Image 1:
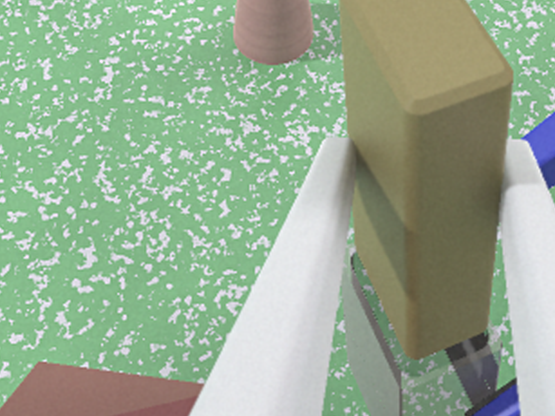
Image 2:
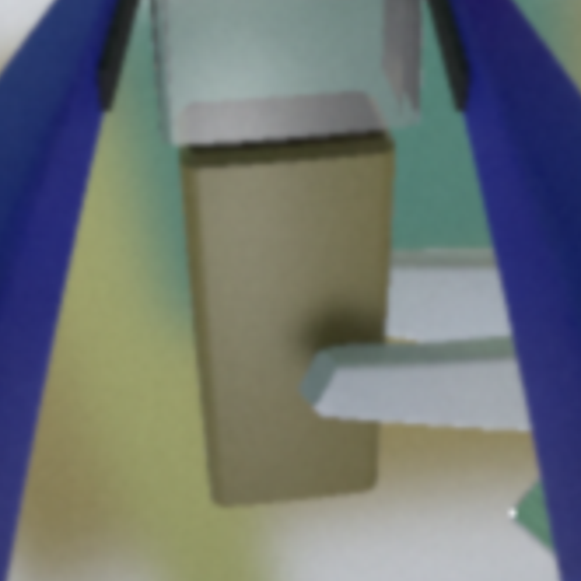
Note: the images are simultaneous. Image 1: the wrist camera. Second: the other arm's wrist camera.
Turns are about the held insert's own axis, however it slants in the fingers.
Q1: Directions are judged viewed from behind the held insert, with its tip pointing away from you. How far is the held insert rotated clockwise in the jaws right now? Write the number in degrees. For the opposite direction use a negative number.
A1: -25
